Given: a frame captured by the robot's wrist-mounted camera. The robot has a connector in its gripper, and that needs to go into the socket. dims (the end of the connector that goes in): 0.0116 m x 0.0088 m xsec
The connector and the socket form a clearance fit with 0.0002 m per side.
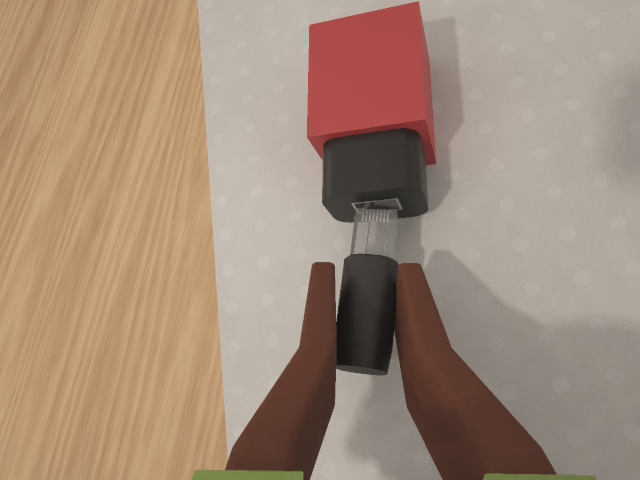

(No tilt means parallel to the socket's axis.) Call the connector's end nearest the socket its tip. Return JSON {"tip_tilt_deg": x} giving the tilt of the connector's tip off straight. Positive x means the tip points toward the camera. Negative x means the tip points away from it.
{"tip_tilt_deg": -3}

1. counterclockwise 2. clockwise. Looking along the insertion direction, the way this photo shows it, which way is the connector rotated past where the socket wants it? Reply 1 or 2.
2

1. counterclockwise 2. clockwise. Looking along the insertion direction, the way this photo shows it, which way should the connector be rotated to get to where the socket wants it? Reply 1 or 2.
1

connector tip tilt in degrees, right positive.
7

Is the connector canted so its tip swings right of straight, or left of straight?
Right

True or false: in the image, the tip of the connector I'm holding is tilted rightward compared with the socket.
True
